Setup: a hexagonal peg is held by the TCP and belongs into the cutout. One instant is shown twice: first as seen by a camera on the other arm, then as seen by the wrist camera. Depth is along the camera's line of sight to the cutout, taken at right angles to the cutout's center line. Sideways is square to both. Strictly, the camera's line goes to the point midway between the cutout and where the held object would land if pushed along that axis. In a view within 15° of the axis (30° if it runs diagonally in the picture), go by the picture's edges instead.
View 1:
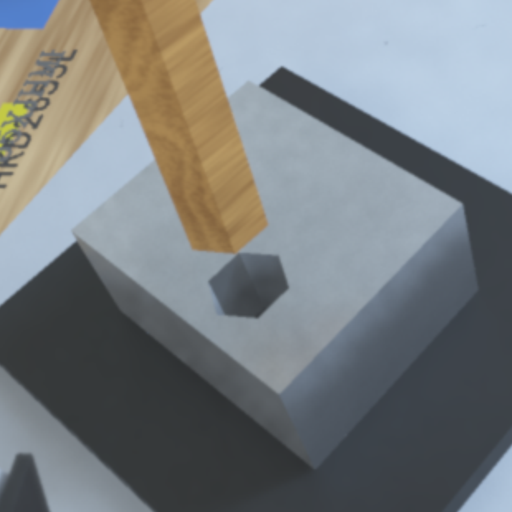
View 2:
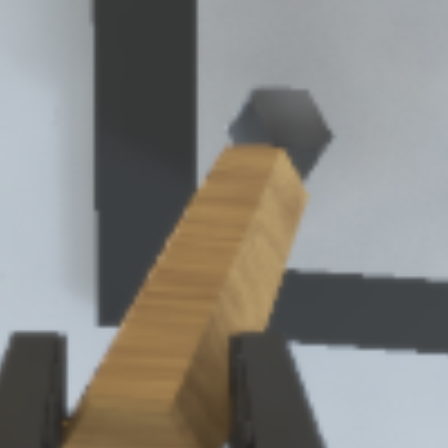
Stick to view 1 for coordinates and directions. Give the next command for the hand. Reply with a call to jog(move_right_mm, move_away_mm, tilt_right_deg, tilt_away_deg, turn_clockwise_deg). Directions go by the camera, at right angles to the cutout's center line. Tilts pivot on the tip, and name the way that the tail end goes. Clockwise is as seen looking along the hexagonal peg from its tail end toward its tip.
jog(-1.3, 3.2, -3, -1, 0)
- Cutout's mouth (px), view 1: (248, 284)
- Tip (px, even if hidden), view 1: (227, 224)
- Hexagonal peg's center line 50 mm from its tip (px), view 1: (167, 60)
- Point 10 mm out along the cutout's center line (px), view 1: (237, 261)
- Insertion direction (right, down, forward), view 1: [0.15, 0.67, 0.73]
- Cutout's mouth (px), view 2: (279, 133)
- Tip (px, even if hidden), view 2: (253, 191)
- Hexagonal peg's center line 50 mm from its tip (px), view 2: (210, 288)
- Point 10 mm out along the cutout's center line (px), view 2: (271, 147)
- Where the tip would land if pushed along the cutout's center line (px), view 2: (278, 150)
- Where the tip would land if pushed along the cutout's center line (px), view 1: (257, 291)
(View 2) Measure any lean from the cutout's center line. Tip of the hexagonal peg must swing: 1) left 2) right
2
